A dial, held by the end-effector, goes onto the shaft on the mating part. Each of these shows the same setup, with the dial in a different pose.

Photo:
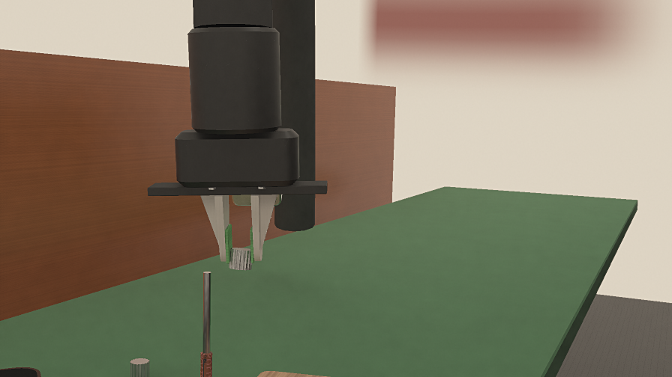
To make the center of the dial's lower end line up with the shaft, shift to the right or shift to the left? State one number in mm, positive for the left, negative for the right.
22.8
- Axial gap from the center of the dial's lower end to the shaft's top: 1.0 mm

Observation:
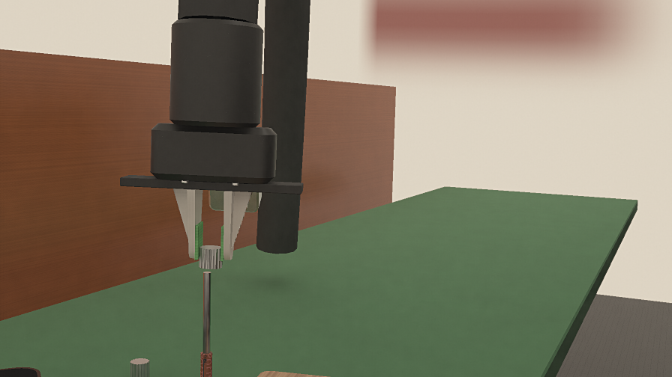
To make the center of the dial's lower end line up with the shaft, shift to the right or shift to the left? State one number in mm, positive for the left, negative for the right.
2.3
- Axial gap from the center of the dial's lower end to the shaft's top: 3.7 mm
